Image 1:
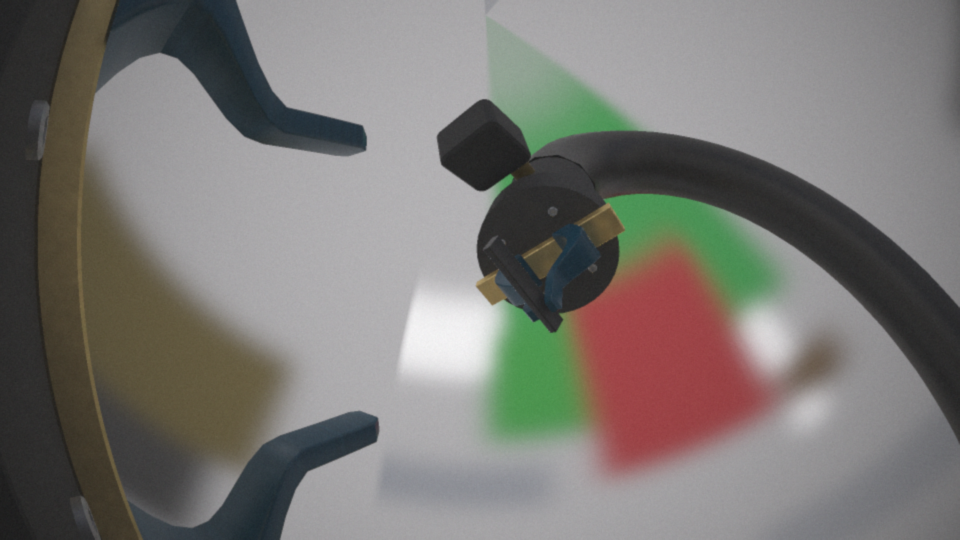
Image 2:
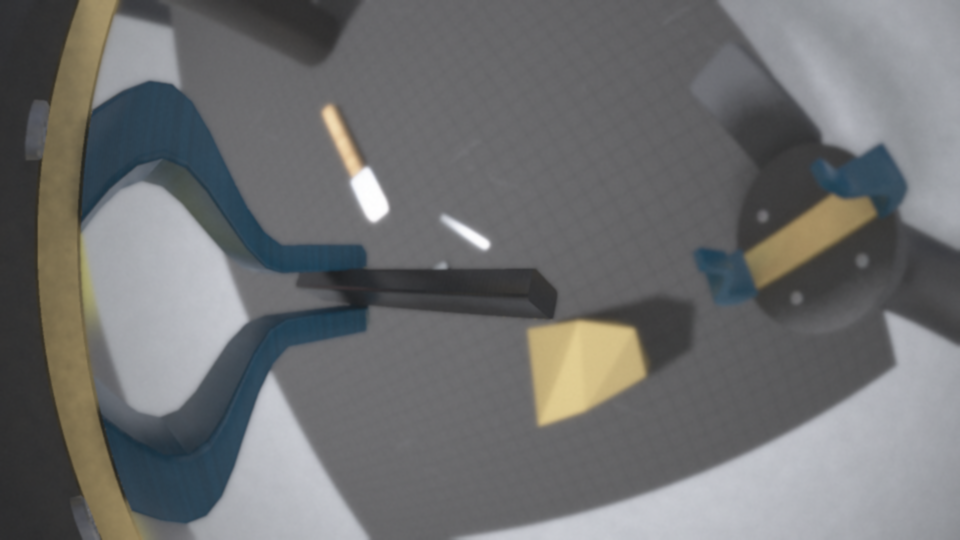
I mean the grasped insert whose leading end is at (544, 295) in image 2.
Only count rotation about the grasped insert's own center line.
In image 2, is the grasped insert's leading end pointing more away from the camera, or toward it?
toward

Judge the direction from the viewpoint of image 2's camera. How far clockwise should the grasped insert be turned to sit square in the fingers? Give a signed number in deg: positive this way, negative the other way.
-27
